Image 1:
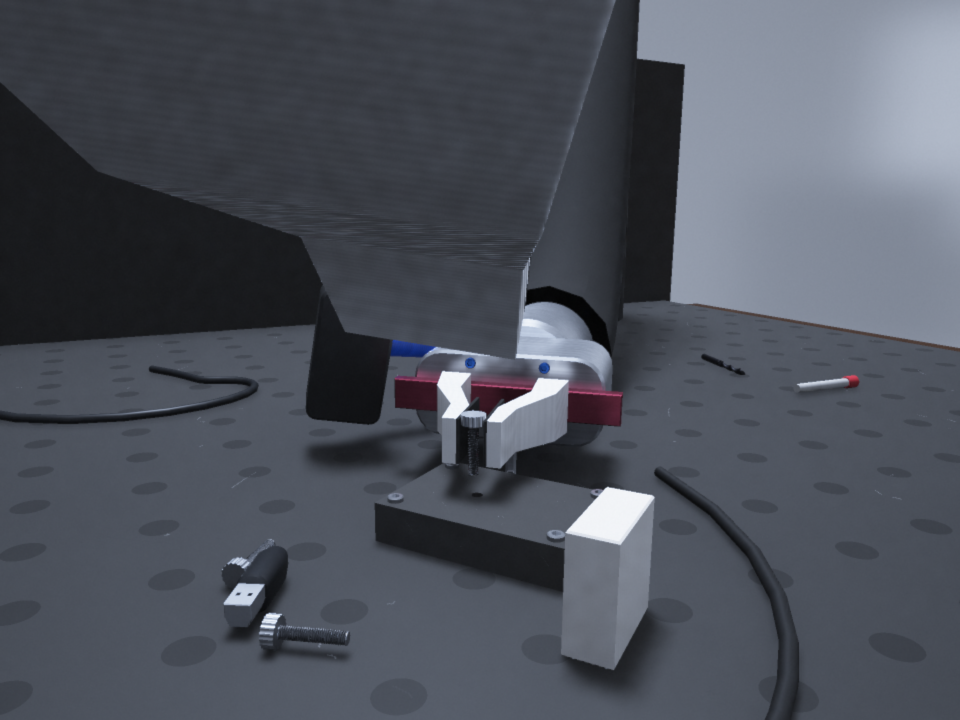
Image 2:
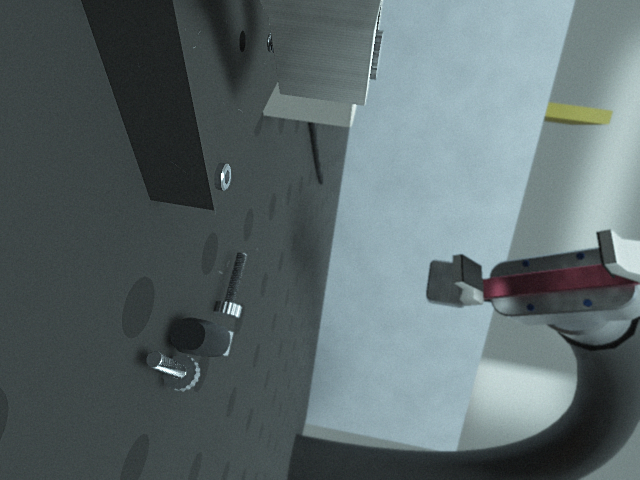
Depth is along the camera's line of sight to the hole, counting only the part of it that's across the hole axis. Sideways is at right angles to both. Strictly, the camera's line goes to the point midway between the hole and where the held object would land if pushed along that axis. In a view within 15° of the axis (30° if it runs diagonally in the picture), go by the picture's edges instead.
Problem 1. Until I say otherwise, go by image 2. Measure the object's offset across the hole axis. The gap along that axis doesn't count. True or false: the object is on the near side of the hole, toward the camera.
True
